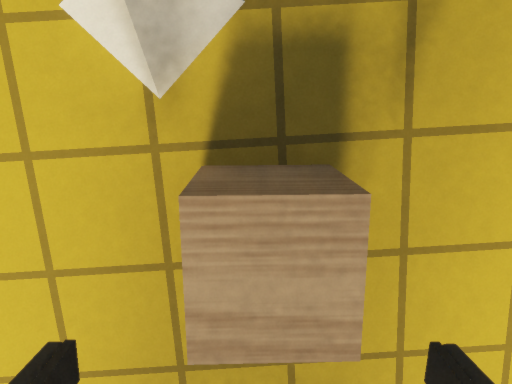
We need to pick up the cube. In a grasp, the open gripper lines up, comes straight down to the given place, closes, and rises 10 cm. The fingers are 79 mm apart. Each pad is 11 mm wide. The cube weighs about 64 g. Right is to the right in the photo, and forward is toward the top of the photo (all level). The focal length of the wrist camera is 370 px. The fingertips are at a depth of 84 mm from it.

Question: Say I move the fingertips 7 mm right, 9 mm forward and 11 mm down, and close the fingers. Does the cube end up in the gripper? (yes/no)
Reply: no

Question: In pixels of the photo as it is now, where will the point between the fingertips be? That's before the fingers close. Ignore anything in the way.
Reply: (281, 300)

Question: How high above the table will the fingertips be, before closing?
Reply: 51 mm
